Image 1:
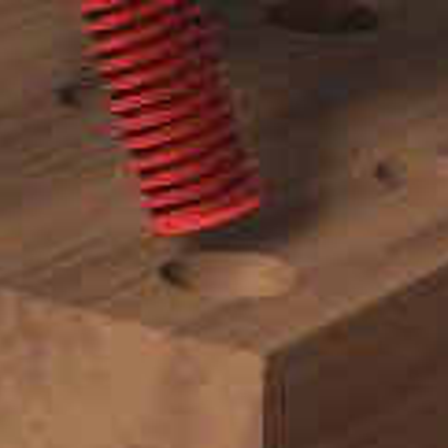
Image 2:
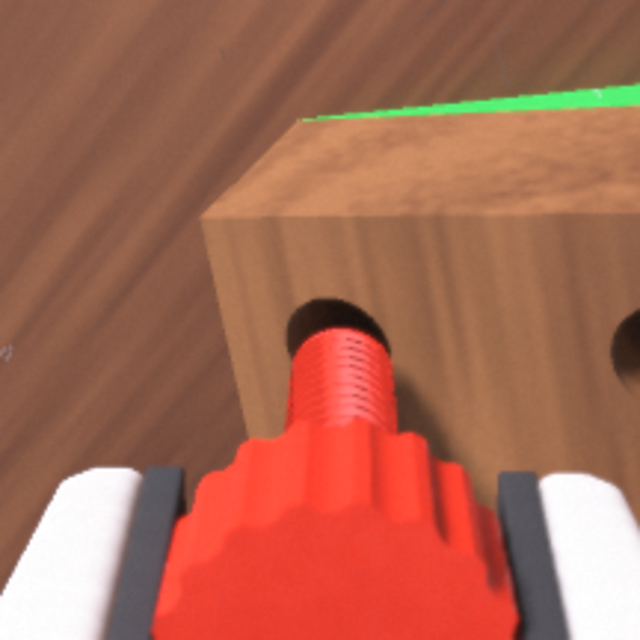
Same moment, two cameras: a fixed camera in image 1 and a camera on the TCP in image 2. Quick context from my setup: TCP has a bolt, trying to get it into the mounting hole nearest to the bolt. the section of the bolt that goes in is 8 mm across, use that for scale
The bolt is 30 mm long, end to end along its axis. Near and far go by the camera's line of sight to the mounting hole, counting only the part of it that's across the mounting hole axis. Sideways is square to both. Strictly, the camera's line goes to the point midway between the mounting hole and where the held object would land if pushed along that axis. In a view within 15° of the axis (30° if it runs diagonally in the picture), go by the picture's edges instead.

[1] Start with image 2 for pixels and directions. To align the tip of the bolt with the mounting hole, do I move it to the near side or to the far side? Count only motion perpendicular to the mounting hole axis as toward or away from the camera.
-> far side
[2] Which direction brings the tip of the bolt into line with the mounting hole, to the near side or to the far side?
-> far side
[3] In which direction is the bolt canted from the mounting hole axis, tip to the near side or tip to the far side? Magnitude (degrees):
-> 16° to the far side
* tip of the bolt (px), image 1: (209, 216)
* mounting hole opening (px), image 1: (230, 274)
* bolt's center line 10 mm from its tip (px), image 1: (159, 65)
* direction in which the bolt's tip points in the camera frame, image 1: [0.27, 0.90, 0.35]
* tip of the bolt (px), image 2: (341, 375)
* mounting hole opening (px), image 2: (337, 349)
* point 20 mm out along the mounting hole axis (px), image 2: (226, 526)
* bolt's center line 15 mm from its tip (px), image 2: (339, 497)
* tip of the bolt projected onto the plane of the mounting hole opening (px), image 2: (357, 349)
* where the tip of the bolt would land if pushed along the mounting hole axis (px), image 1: (208, 269)
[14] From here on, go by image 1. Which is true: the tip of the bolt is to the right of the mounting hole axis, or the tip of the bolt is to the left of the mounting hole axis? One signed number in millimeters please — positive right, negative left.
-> -1.4
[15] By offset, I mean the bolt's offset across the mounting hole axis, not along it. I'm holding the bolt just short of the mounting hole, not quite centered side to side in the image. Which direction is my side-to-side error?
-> Leftward.
